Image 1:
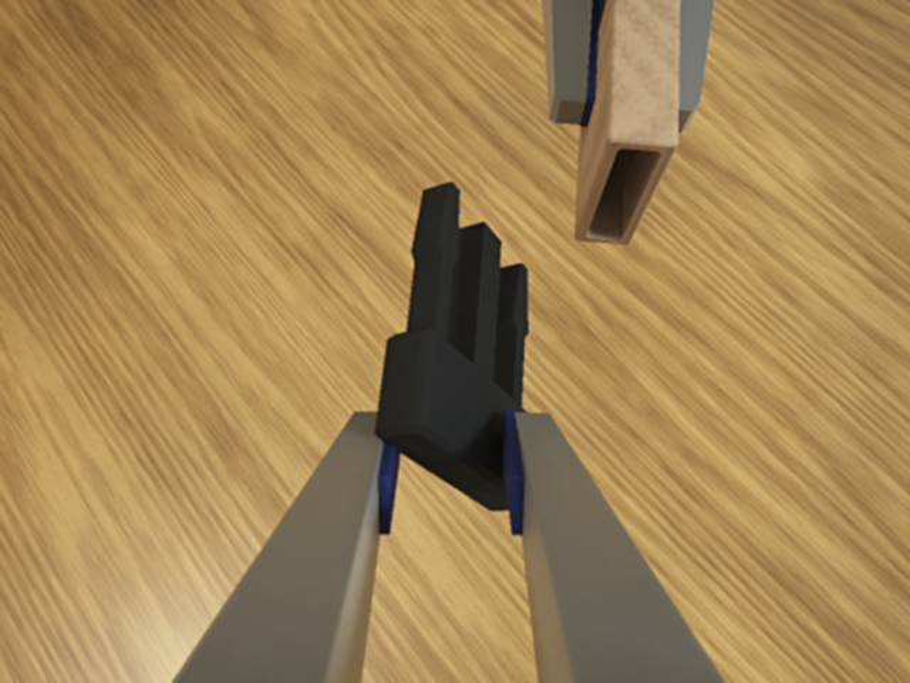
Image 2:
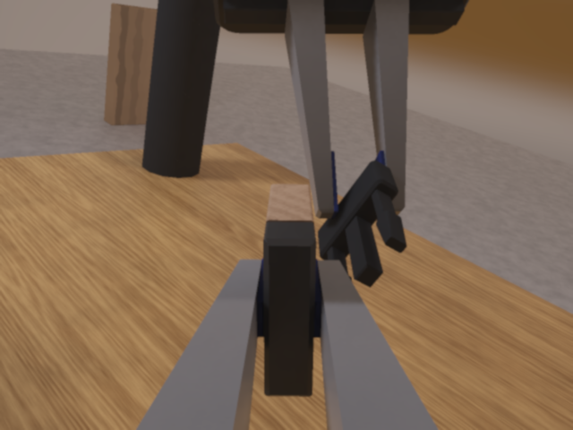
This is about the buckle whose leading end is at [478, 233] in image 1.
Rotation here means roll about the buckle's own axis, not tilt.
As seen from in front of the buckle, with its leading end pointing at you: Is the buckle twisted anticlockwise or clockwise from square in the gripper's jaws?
Clockwise
